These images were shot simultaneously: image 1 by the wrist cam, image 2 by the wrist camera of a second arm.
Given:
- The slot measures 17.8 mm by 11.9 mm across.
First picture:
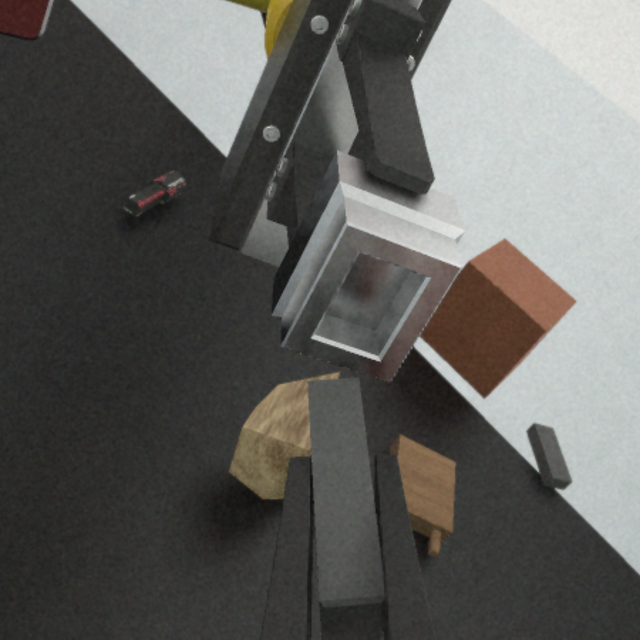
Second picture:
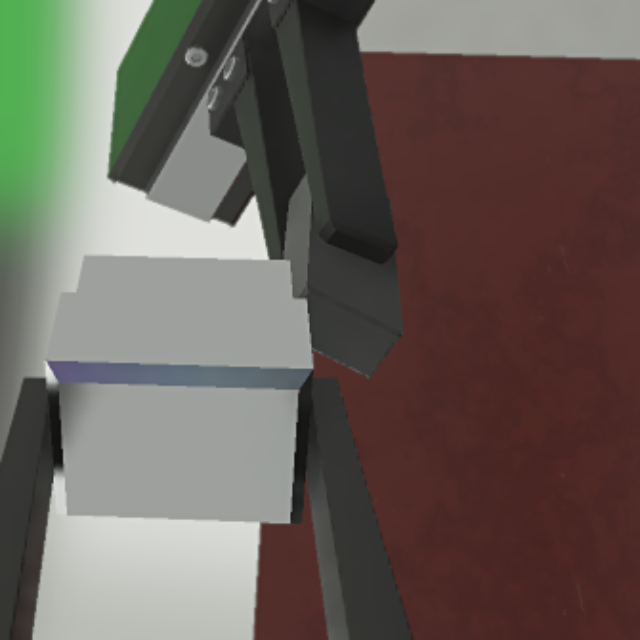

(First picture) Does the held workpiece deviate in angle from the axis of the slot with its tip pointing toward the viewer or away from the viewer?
toward
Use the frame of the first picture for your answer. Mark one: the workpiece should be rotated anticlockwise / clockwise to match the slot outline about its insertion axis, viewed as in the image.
clockwise
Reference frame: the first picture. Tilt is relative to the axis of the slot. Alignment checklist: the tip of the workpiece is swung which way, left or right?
left
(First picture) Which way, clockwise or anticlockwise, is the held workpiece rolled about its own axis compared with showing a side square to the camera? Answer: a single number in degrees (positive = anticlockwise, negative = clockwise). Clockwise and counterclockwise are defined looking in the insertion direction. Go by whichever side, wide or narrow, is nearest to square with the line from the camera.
-2
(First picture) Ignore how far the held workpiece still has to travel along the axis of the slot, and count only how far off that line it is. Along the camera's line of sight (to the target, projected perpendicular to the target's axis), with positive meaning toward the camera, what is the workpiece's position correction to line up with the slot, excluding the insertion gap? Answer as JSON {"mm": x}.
{"mm": 19.5}
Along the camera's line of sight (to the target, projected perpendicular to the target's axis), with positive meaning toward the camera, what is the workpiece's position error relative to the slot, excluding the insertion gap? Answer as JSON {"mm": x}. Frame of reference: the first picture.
{"mm": -19.5}
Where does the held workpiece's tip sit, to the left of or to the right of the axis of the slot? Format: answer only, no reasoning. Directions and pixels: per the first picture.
left
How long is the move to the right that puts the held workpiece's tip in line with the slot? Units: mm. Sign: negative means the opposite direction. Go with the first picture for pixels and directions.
7.3
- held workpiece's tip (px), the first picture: (333, 405)
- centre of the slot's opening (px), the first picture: (369, 308)
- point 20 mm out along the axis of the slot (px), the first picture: (379, 390)
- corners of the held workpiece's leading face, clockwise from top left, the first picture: (310, 380), (355, 377), (355, 428), (313, 431)
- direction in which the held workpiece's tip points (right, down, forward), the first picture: [-0.08, -0.59, 0.80]
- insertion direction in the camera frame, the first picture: [-0.04, -0.49, 0.87]
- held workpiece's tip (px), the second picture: (338, 334)
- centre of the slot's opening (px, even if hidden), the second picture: (186, 319)
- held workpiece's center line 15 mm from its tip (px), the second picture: (339, 275)
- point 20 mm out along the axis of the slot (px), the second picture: (191, 233)
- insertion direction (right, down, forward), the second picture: [-0.05, 0.44, -0.89]
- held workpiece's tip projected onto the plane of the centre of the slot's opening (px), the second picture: (339, 340)
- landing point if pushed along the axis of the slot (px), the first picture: (333, 400)
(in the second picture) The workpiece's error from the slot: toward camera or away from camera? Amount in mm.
Away from camera, 4.0 mm.
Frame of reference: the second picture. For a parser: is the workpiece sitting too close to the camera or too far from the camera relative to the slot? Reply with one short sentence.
It is too far from the camera.
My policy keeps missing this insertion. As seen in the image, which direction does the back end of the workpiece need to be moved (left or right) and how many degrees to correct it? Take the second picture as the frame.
Left, 5 degrees
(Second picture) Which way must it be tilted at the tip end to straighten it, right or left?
right
